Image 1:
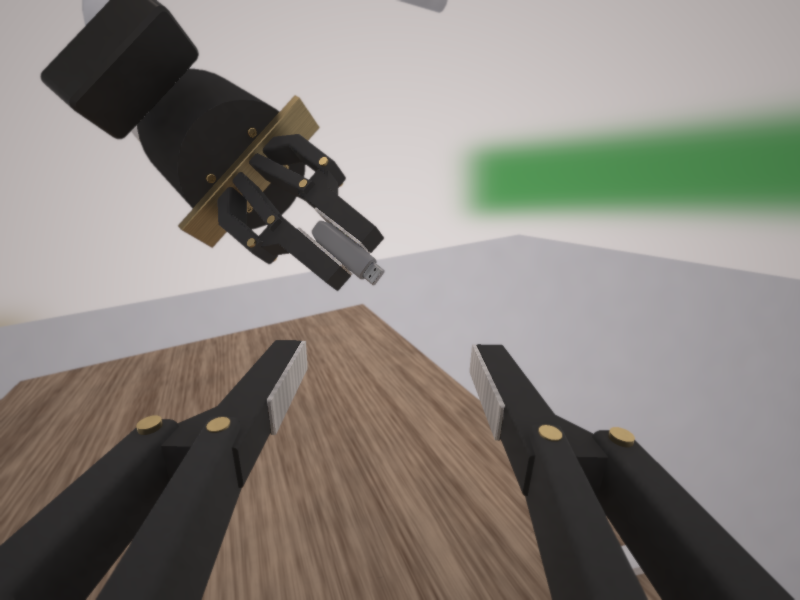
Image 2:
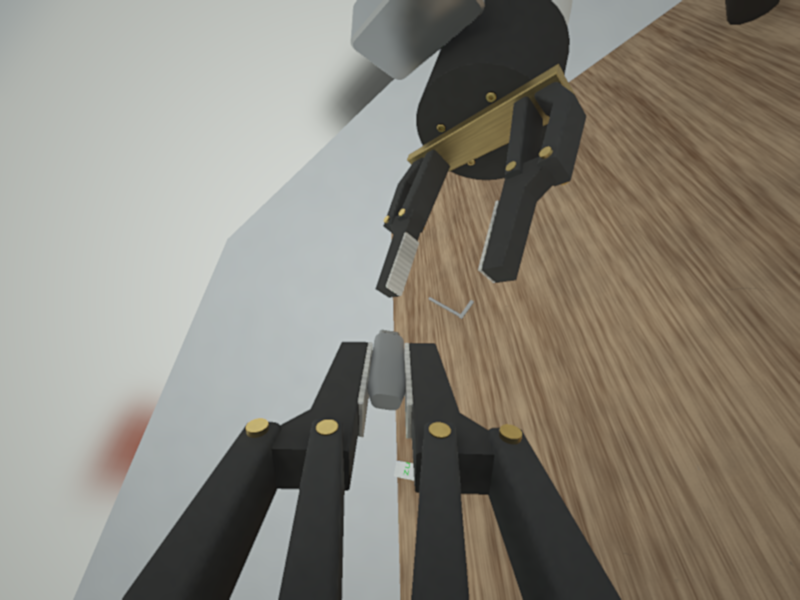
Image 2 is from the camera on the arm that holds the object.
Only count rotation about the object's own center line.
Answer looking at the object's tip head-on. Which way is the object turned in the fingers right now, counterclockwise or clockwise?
Counterclockwise
